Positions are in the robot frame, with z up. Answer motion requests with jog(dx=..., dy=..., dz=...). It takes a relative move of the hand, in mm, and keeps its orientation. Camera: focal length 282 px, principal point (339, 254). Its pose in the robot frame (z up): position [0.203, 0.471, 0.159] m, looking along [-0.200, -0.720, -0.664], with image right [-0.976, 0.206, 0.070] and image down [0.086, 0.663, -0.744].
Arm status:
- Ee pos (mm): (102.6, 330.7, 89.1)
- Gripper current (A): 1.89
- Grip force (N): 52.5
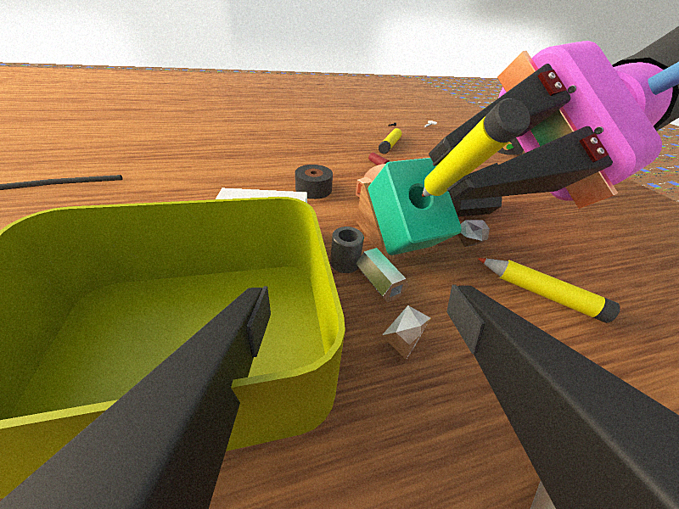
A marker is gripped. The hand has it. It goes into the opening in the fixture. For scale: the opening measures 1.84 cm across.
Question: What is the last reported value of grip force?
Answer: 52.5 N

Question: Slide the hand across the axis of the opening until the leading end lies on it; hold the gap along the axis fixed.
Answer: jog(dx=1.8, dy=0.4, dz=-0.1)
